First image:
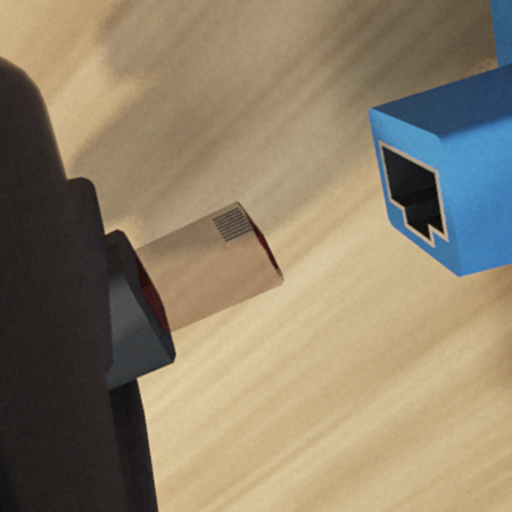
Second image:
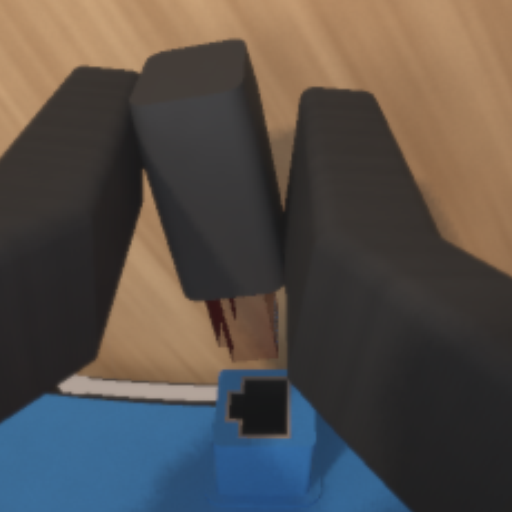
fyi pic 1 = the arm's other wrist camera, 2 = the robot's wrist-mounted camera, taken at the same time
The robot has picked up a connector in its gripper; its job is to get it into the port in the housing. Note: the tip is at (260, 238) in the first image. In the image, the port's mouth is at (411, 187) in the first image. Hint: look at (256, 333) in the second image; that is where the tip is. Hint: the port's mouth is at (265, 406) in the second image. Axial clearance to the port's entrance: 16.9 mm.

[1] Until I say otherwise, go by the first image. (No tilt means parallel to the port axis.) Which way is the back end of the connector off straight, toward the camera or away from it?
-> Away from the camera, by 3.9°.

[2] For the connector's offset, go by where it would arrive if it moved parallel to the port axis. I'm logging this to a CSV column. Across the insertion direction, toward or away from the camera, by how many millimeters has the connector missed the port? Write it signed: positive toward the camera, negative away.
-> -1.7

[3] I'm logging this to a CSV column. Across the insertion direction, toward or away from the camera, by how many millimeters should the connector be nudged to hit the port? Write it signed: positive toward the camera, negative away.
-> 1.7

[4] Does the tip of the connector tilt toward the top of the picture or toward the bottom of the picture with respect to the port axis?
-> up

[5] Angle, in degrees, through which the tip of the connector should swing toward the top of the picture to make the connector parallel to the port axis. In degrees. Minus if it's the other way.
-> -8.8

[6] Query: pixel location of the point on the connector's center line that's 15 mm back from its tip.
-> (148, 289)

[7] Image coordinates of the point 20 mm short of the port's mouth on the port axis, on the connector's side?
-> (234, 238)

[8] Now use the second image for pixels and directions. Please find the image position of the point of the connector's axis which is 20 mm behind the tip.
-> (230, 230)

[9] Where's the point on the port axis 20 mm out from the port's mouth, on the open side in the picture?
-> (266, 324)

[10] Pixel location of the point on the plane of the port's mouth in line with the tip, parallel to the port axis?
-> (256, 401)

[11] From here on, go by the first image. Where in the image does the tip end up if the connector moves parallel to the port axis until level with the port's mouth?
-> (408, 195)

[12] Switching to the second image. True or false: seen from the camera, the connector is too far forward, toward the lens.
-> False

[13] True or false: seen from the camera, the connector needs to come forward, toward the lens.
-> True

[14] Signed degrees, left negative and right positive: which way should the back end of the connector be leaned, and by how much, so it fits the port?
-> +9.6°
